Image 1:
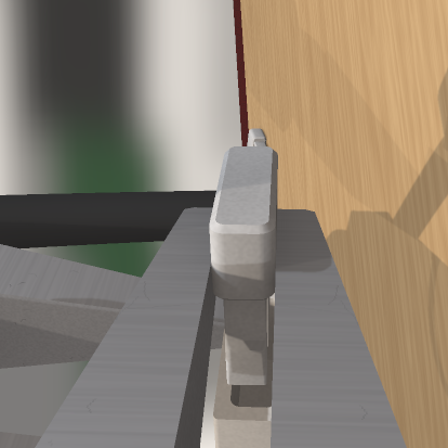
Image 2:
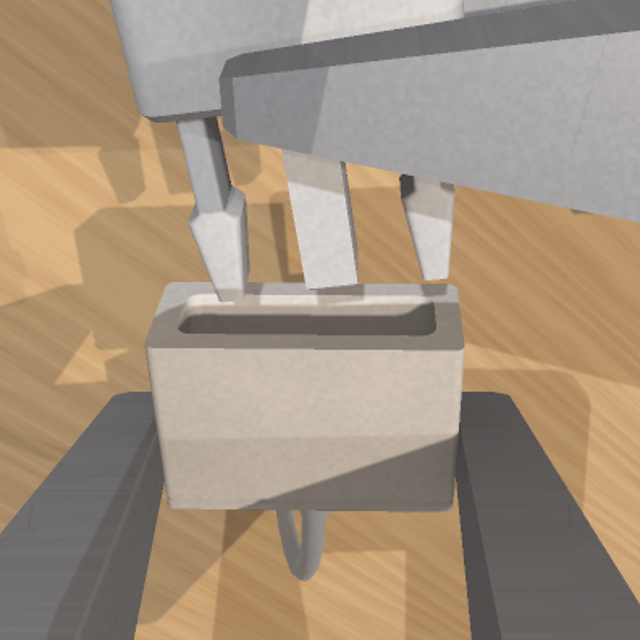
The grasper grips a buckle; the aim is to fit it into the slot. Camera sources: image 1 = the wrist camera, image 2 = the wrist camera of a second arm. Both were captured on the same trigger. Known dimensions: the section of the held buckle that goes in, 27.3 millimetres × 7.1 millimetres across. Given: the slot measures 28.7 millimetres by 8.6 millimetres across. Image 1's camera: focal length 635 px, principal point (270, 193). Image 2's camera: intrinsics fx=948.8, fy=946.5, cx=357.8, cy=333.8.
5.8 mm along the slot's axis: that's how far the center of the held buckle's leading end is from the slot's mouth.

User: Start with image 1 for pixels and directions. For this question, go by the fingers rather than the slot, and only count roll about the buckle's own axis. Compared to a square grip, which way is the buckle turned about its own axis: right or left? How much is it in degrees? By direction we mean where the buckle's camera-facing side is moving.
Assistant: 0°
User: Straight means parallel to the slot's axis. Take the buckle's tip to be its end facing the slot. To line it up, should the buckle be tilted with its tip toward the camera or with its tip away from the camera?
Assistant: Tilt it 7° with its tip away from the camera.
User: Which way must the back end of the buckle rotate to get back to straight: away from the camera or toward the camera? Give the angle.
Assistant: Toward the camera, 7°
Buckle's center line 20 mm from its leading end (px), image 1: (248, 252)
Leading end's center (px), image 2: (333, 273)
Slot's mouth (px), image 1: (256, 347)
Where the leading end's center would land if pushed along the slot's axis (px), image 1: (250, 359)
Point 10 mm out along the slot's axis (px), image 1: (256, 312)
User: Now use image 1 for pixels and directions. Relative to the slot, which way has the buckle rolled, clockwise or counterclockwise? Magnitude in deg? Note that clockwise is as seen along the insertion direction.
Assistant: 1° counterclockwise
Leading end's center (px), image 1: (250, 338)
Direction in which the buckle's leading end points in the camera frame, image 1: [0.00, 0.88, 0.47]
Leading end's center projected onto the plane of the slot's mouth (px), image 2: (334, 319)
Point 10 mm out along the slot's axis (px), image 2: (305, 234)
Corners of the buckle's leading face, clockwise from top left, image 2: (226, 269), (444, 246), (449, 278), (218, 302)
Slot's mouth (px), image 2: (307, 314)
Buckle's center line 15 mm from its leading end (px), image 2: (312, 144)
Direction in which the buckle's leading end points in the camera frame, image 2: [0.12, 0.83, 0.54]
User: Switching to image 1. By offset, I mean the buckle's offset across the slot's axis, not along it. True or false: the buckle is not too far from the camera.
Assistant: True
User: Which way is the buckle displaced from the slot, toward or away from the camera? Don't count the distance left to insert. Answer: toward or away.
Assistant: toward
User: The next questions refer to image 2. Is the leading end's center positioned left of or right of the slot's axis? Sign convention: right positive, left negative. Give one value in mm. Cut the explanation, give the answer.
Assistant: 3.0
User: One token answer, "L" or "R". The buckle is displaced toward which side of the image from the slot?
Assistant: R
